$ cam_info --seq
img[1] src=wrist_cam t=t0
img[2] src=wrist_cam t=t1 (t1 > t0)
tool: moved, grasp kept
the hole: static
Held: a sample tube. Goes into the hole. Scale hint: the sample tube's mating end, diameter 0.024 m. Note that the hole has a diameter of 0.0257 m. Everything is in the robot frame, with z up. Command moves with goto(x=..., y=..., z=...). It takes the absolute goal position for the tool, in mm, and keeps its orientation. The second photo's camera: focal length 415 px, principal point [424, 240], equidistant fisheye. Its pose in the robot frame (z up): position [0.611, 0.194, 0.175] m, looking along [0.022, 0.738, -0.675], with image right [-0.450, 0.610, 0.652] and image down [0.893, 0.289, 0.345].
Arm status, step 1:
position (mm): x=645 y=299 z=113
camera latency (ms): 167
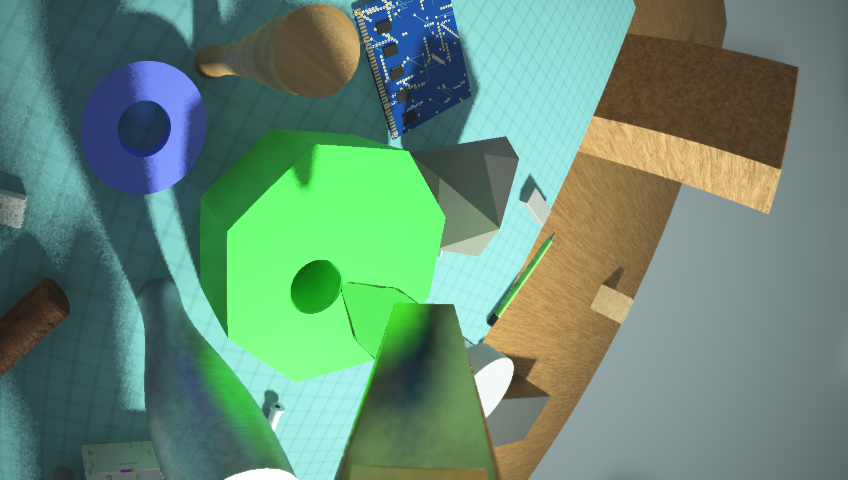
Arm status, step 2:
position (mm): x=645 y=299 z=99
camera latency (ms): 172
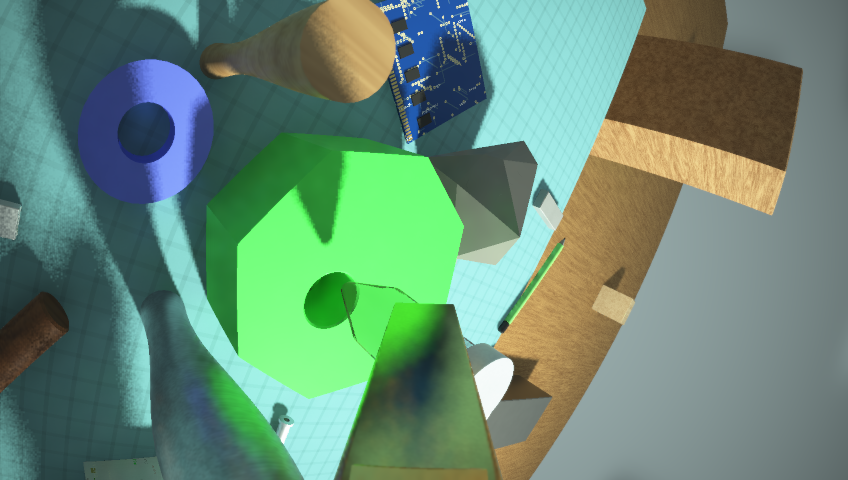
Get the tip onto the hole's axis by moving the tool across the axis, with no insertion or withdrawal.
goto(x=656, y=305, z=99)
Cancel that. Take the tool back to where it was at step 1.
goto(x=645, y=299, z=113)
